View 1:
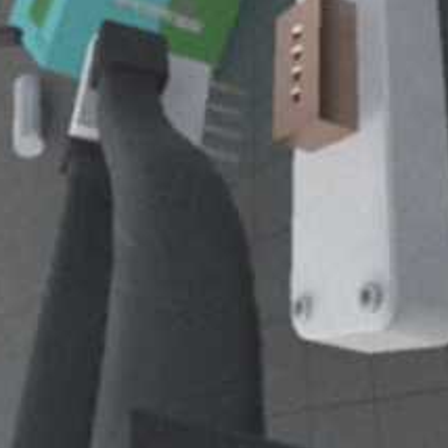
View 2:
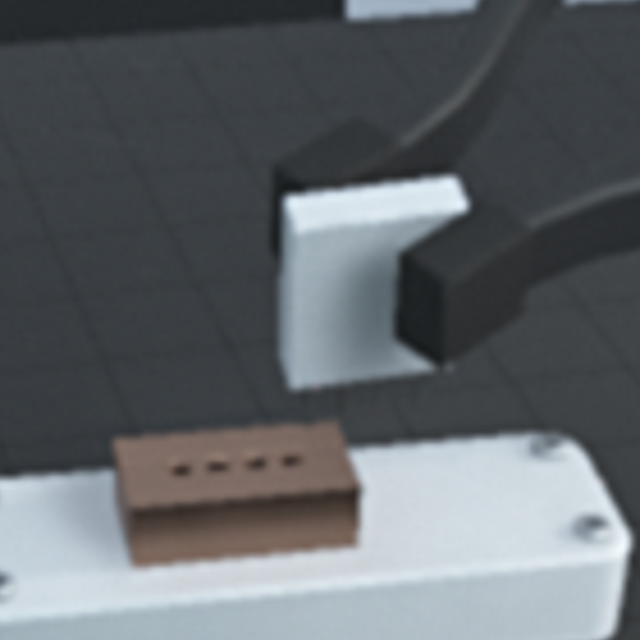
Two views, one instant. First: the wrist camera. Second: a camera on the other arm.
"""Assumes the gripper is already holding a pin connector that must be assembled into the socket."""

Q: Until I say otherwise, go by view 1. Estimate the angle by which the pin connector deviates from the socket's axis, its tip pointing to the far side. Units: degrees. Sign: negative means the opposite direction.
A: -10.9
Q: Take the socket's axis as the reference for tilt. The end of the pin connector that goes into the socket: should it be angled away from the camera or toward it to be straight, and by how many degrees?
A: Away from the camera, 10.9°
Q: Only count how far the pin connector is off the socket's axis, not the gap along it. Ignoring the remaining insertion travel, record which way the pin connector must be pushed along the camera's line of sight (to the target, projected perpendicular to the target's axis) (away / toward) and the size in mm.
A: Away, 3 mm
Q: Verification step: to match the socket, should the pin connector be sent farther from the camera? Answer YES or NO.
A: YES
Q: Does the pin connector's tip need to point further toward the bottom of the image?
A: Yes
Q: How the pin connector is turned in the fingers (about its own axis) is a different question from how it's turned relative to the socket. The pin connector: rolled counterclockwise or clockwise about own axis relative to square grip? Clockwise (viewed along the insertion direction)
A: clockwise
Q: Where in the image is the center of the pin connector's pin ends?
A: [241, 127]
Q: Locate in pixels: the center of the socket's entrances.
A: [296, 64]
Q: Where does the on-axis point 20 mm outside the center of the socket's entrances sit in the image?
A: [217, 37]
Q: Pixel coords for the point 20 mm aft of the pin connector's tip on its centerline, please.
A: [151, 102]
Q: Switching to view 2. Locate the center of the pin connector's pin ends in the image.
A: [364, 414]
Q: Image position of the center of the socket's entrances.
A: [236, 463]
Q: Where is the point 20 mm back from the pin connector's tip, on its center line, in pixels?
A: [370, 299]
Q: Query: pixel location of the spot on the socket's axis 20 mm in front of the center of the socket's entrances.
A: [239, 334]
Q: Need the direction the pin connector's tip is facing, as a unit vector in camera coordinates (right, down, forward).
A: [-0.04, 0.63, 0.78]
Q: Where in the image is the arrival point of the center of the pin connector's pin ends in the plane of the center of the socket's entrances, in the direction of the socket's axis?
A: [360, 475]
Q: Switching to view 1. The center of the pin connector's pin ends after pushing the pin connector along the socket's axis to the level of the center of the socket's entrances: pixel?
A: [279, 139]
